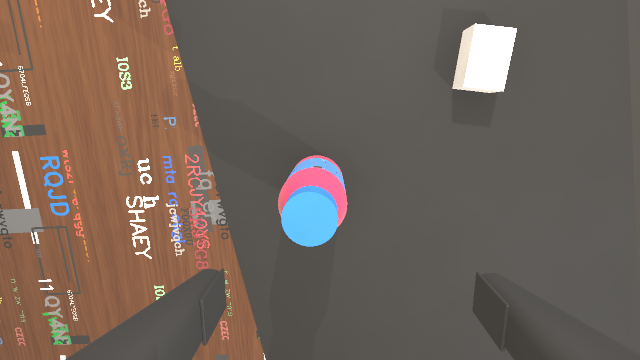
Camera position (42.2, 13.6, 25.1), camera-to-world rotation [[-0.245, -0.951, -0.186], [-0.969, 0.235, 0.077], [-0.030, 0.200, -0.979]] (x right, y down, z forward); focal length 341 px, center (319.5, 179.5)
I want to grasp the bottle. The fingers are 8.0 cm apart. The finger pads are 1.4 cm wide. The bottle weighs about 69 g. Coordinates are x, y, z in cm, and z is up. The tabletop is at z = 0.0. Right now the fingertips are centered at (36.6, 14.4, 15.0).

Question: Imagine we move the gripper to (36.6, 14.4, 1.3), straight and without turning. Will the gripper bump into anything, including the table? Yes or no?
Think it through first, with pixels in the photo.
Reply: Path of the gripper's tip: (348, 289) to (338, 191)
Height above the table: 15.0 cm to 1.3 cm
After 12.7 cm, the body of the gripper hits the bottle at (336, 210).
Answer: Yes
